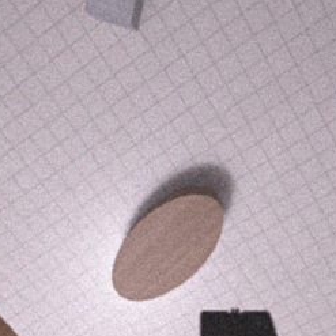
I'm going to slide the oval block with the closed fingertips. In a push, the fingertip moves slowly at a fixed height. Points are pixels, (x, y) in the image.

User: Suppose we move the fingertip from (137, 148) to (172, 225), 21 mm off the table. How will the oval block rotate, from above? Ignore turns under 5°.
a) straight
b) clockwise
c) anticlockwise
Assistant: b
